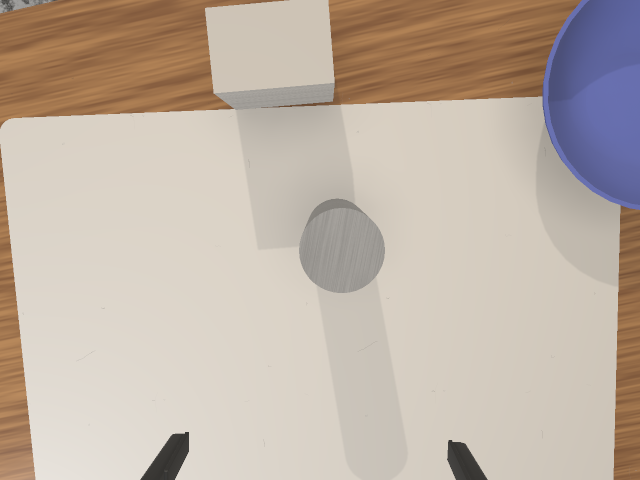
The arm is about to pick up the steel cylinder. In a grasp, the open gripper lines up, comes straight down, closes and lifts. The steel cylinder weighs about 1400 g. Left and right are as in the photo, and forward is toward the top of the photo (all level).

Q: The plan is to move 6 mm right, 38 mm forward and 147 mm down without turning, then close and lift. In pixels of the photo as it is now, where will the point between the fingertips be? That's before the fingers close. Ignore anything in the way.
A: (333, 244)

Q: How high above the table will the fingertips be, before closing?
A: 99 mm

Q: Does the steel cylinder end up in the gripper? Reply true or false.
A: true

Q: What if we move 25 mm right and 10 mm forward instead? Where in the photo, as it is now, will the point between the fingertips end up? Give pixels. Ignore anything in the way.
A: (407, 413)

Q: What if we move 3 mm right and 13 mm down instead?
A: (328, 424)

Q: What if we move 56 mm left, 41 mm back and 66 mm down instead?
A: (183, 461)

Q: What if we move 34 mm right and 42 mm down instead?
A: (415, 387)

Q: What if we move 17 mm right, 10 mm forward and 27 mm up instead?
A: (393, 462)

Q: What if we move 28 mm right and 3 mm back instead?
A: (417, 456)
